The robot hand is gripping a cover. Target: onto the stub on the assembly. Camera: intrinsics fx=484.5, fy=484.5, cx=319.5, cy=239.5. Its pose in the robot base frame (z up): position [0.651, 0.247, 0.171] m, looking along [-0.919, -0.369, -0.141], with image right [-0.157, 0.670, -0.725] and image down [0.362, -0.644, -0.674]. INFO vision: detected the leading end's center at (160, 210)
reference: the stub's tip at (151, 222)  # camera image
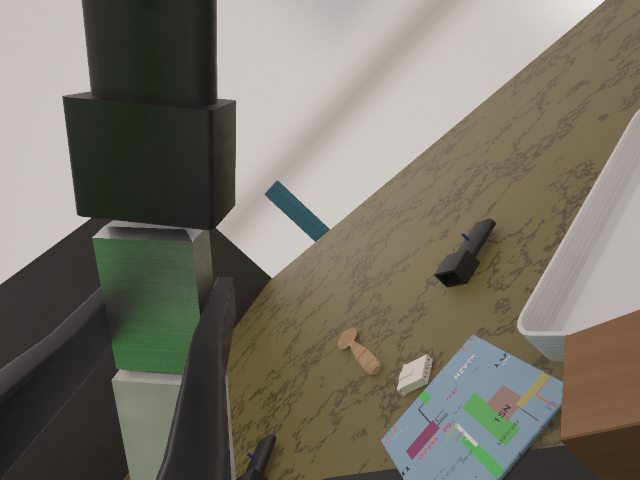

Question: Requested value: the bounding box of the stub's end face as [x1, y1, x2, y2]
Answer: [104, 216, 196, 229]
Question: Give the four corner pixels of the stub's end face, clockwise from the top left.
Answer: (104, 226), (119, 216), (196, 219), (185, 229)
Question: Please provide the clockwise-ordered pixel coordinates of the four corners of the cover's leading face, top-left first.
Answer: (74, 216), (116, 192), (236, 204), (213, 231)
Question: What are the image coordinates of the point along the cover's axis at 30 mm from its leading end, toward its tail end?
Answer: (153, 64)
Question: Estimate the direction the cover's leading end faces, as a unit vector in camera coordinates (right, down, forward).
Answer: [-0.07, 0.92, 0.38]
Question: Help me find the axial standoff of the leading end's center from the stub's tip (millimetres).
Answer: 3.0 mm
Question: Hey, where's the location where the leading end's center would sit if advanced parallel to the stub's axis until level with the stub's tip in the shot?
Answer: (162, 223)
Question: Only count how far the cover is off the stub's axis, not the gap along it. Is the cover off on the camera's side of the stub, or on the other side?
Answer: the camera's side
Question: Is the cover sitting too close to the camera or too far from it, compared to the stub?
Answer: Too close
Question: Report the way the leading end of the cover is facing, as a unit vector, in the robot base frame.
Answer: [0.00, -0.78, -0.62]
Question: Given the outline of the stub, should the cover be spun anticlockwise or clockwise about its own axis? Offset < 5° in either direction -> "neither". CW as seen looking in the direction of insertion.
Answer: neither
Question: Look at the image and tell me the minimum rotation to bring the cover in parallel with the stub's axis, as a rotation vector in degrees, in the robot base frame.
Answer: [4, 0, 0]
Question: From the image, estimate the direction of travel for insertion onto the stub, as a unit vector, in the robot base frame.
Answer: [0.00, -0.73, -0.68]
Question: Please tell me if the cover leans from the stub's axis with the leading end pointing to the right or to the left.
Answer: left
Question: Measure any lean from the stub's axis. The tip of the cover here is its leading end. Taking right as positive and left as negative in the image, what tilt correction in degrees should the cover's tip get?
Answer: 3.7°
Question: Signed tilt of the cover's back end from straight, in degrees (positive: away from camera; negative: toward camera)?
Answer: -2.2°
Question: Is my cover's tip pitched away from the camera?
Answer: Yes.
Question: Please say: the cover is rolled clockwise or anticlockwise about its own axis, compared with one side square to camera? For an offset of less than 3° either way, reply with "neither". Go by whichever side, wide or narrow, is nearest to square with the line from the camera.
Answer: clockwise
